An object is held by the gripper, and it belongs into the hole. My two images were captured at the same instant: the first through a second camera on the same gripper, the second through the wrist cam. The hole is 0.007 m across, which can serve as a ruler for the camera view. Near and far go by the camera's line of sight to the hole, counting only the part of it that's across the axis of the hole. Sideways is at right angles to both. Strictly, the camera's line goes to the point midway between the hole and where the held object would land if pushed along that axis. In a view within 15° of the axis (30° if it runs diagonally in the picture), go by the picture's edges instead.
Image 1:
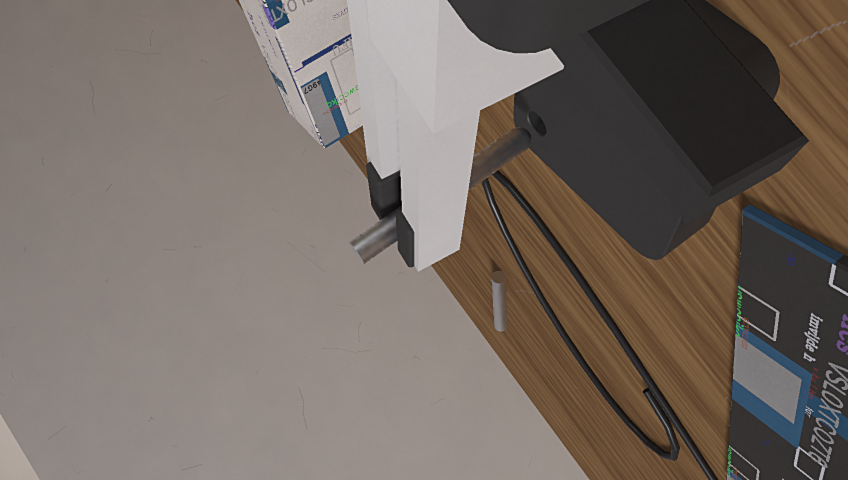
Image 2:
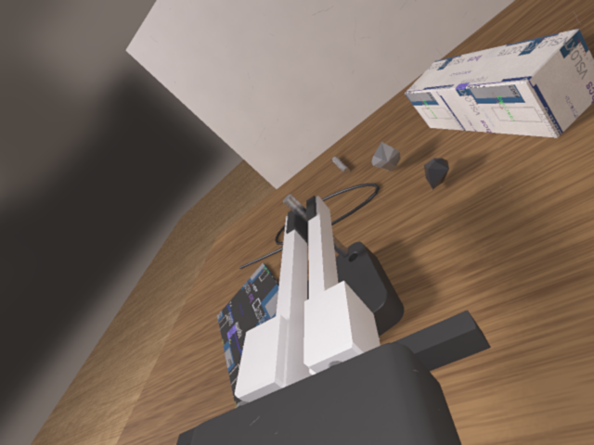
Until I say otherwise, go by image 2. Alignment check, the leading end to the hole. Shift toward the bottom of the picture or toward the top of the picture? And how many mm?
up, 2.0 mm
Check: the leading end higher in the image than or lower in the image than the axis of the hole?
lower
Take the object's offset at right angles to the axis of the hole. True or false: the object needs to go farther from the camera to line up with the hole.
True
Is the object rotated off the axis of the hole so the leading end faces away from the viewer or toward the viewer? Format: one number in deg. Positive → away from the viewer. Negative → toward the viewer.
-3
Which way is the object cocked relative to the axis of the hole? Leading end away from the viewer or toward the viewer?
toward
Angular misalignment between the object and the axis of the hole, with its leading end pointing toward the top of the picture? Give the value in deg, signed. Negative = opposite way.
-1
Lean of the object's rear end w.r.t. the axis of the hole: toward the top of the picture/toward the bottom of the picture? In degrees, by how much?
up, 1°
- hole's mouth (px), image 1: (536,123)
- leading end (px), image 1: (528,133)
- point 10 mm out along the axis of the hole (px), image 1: (506,143)
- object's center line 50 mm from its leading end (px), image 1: (366,246)
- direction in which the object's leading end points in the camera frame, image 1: [0.80, -0.57, 0.20]
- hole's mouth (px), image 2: (353,256)
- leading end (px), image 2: (347,255)
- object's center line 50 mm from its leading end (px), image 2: (290,201)
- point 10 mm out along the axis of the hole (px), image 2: (342,247)
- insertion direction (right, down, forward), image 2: [0.69, 0.62, 0.37]
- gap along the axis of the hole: 4.3 mm
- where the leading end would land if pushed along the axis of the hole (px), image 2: (351,259)
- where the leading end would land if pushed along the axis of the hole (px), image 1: (541,124)
